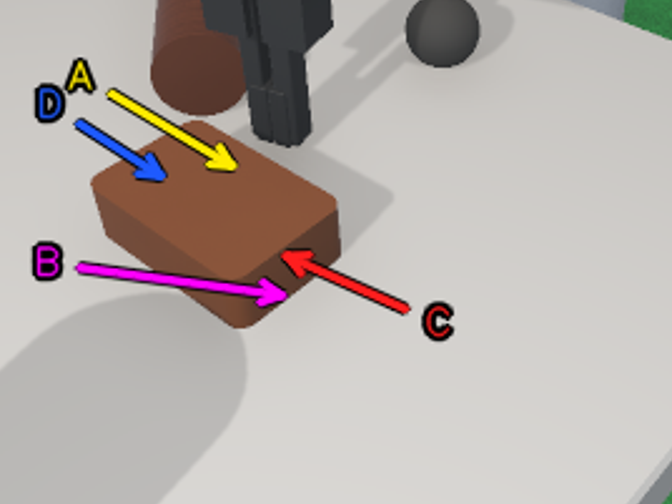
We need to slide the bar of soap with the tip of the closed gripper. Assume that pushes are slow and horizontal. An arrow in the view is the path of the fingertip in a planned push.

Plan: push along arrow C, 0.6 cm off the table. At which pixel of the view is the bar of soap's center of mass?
(216, 216)

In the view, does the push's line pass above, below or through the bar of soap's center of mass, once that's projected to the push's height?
Through it

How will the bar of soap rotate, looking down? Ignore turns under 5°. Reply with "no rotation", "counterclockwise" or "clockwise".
no rotation
